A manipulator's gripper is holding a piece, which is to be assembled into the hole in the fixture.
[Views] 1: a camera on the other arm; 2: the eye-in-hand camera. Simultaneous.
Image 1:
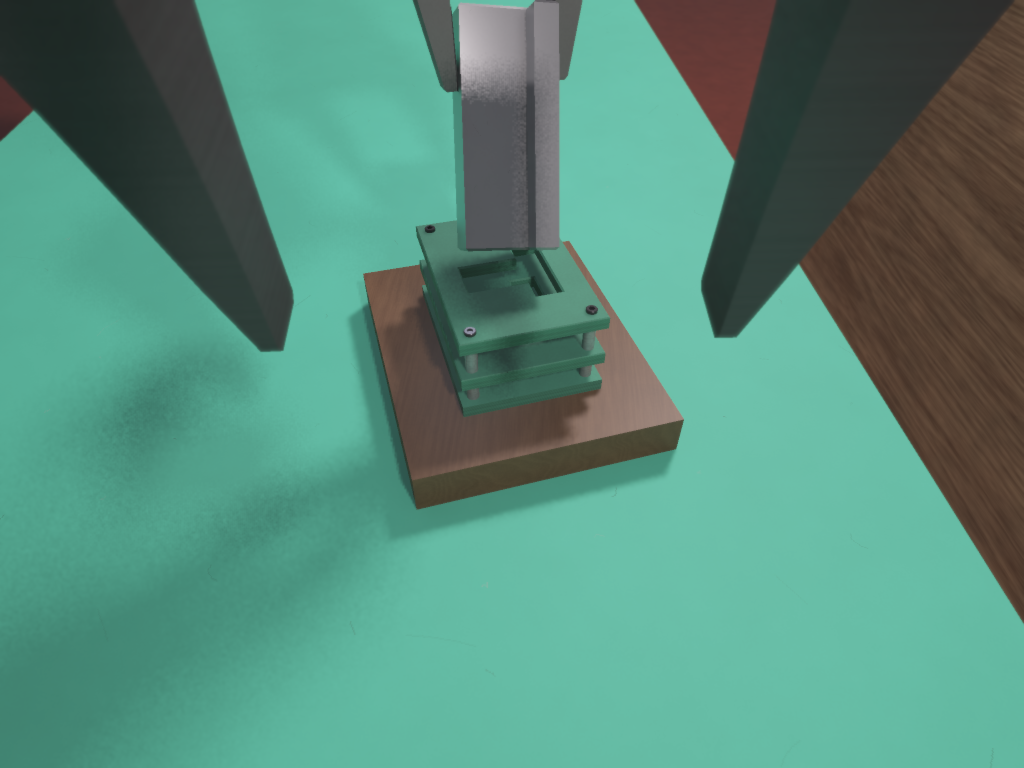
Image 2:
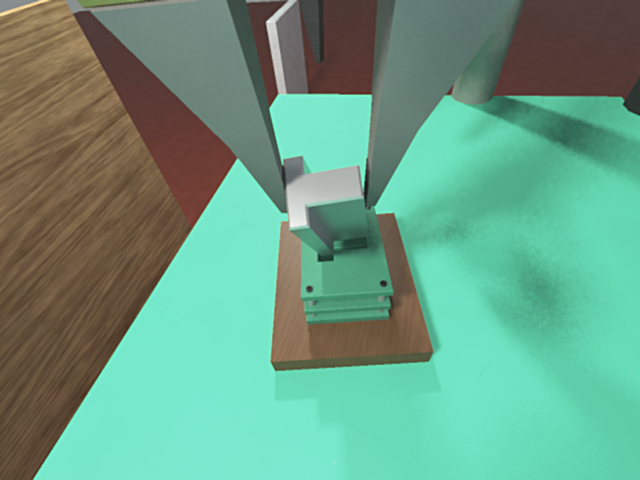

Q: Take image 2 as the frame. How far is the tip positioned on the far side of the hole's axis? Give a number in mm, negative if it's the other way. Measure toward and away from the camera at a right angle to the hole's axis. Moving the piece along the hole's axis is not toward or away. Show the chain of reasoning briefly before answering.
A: Image 2: tip at [343, 229], hole at [341, 240]
Image 1: tip at [504, 249], hole at [506, 272]
Let g be the gap along the axis, d the offset away from image 2's camera, and s the offset to the right in image 2
s ≈ 1.1 mm
In image 2 it looks 7.6 mm out along the axis: 0.66 g + 0.75 d = 7.6
In image 1 it looks 9.0 mm out along the axis: 0.82 g - 0.56 d - 0.13 s = 9.0
Solving: g = 11.3 mm, d = 0.2 mm
Final answer: 0.2
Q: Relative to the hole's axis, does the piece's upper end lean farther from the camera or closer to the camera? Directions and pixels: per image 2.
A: Closer
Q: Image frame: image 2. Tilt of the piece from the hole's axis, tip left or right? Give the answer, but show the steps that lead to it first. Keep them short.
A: Tip at [343, 229]
50 mm back along its center line: [333, 209]
If it were straight, that would be at [341, 170]
The difference has a component of 8.6 px left
At about 1.76 px/mm, that's 8.6 / 1.76 = 4.9 mm
Its upper end leans asin(4.9 / 50) = 6° that way, so its tip points right
Final answer: Right
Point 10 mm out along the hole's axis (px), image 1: [506, 251]
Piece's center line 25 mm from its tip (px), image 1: [502, 184]
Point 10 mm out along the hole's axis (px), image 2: [341, 231]
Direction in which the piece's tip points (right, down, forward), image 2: [0.18, 0.18, 0.97]
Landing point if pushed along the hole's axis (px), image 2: [343, 240]
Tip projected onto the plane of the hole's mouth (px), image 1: [504, 273]
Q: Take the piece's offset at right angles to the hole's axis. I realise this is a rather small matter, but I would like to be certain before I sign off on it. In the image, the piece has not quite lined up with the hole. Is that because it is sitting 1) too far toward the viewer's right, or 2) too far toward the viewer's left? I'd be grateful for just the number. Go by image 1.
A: 2
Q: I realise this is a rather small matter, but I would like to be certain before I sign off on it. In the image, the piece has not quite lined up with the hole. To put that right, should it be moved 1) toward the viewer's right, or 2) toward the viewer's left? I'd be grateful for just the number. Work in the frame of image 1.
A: 1
